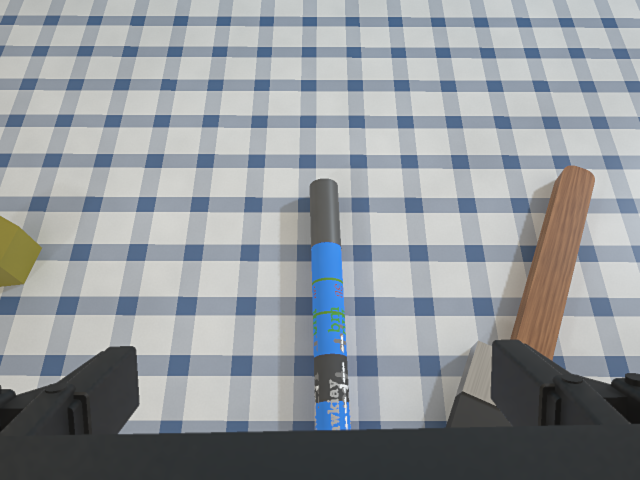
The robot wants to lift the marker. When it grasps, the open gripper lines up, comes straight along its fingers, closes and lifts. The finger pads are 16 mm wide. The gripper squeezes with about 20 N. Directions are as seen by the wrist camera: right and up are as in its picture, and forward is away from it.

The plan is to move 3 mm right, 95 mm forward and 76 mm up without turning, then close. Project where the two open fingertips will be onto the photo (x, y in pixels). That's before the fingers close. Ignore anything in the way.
(215, 166) and (430, 163)

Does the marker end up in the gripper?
No

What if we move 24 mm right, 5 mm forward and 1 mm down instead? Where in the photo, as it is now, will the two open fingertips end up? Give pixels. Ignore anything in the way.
(221, 375) and (561, 369)

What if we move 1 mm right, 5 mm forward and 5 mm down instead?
(148, 387) and (489, 381)

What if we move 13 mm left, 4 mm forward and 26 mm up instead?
(101, 287) and (444, 281)

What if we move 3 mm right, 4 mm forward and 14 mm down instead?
(152, 419) and (495, 412)

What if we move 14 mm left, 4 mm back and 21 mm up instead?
(85, 306) and (447, 300)

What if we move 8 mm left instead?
(110, 376) and (462, 369)

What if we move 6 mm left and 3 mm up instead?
(119, 366) and (471, 360)

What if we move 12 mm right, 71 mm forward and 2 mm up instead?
(224, 327) and (462, 323)
